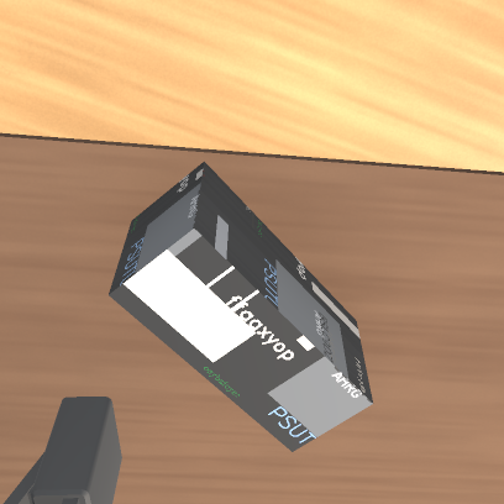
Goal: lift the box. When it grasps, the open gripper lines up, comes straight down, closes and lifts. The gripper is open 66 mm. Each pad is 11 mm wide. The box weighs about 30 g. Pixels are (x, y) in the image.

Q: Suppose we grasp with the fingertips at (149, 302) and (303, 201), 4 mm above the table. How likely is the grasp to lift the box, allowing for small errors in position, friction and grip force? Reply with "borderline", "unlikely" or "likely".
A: likely
